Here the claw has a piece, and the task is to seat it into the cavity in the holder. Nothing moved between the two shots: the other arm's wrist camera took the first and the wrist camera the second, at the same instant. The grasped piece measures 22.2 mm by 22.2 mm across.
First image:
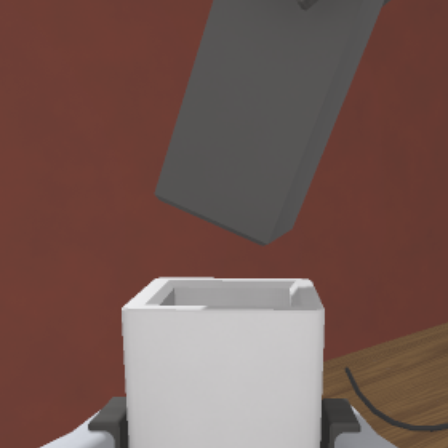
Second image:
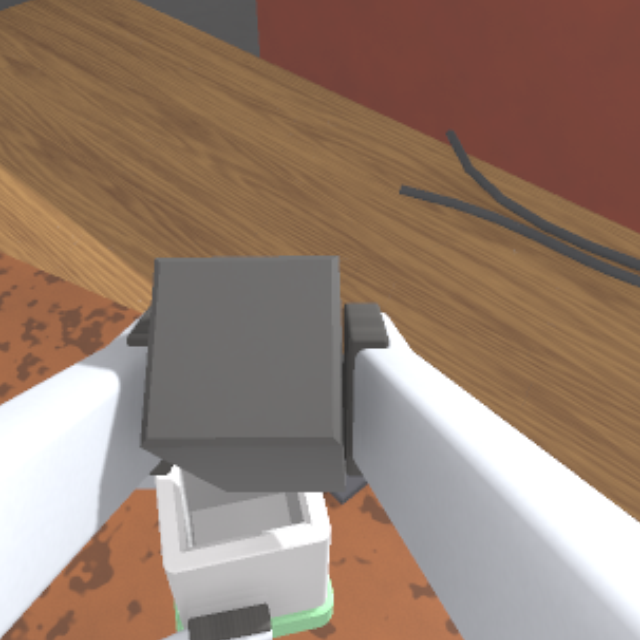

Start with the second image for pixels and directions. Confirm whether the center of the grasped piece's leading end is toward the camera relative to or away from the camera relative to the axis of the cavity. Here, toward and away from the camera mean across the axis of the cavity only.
away
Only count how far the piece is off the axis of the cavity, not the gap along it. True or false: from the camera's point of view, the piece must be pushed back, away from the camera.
False
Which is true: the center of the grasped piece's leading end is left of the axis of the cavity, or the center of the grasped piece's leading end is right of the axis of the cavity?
right
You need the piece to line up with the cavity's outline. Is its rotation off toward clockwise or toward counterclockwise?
It's off toward clockwise.
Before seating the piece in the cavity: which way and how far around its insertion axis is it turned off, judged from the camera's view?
clockwise 12.8°
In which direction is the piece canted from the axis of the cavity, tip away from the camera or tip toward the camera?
away
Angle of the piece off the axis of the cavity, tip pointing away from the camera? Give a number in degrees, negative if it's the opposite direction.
21.4
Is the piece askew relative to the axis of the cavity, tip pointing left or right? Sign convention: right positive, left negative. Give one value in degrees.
5.3
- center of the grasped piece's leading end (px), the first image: (227, 217)
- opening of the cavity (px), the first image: (228, 291)
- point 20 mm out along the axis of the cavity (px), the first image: (227, 176)
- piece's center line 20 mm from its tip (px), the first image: (264, 113)
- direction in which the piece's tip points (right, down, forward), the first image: [-0.36, 0.86, 0.37]
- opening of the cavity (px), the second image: (237, 477)
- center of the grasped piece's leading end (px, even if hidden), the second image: (287, 432)
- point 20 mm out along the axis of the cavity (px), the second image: (230, 426)
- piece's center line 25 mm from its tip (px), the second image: (276, 410)
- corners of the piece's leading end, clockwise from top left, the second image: (236, 380), (339, 379), (340, 487), (232, 487)
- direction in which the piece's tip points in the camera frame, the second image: [0.04, 0.38, 0.92]
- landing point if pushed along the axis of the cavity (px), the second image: (288, 463)
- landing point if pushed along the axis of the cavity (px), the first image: (227, 282)
